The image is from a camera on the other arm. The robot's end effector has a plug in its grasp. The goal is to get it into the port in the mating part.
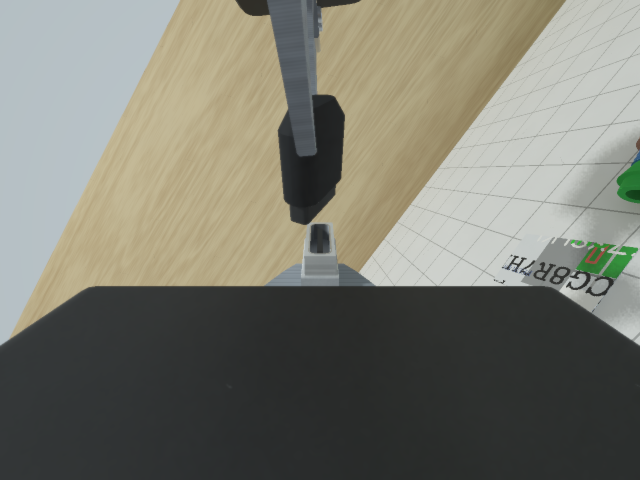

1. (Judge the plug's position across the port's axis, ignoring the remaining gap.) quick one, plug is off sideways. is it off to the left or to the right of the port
to the left

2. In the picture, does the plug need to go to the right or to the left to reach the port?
It needs to go to the right.

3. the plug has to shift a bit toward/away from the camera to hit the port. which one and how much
away, 3.6 mm

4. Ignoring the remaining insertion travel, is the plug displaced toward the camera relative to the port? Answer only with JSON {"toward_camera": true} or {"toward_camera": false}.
{"toward_camera": true}

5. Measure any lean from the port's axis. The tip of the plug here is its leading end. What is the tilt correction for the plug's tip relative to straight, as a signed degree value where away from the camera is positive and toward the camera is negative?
-11°

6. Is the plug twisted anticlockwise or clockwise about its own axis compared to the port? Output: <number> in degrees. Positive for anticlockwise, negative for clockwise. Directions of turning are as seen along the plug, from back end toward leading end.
-27

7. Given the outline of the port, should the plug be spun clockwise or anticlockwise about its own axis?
anticlockwise

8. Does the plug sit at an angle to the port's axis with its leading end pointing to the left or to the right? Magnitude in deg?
0°

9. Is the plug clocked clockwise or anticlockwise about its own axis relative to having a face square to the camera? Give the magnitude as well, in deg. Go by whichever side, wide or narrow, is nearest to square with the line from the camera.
clockwise, 28°

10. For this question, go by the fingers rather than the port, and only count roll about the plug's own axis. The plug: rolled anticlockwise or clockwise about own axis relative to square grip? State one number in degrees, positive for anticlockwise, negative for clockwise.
-24

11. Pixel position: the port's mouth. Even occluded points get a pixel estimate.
(320, 237)

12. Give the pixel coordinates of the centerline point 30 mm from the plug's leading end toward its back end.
(313, 126)

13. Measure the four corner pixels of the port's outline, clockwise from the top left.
(311, 224), (328, 224), (330, 253), (309, 253)

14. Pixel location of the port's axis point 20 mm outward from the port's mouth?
(320, 192)

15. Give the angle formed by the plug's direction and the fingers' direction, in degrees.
22°

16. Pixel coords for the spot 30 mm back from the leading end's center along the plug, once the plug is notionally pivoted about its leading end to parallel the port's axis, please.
(313, 123)

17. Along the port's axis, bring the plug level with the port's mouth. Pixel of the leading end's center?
(314, 241)
